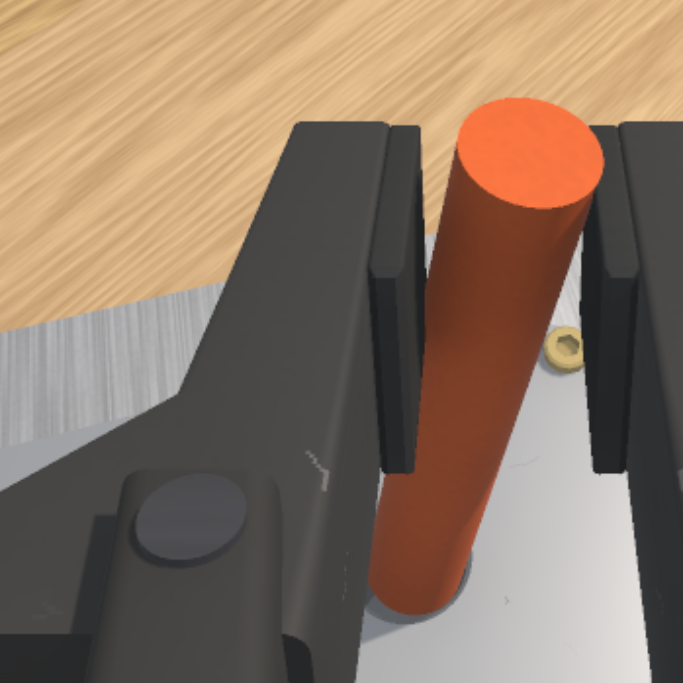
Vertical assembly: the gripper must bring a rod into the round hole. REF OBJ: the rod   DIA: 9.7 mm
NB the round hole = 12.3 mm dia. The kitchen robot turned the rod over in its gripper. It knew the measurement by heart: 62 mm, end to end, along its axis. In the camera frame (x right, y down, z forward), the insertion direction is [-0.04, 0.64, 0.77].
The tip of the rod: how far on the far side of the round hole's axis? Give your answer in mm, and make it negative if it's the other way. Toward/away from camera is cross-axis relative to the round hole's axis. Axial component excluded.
-1.4
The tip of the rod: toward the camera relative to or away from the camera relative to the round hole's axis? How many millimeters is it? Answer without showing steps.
1.4 mm toward
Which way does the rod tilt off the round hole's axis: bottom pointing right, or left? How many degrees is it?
8 degrees left
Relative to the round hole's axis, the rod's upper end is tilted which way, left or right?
right
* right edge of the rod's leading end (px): [461, 565]
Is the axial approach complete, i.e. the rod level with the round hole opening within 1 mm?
yes
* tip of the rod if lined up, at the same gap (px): [407, 553]
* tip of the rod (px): [414, 566]
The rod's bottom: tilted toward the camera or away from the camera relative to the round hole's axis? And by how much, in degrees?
5 degrees toward
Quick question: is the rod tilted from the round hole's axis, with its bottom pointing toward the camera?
yes
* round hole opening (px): [407, 556]
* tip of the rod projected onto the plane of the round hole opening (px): [414, 569]
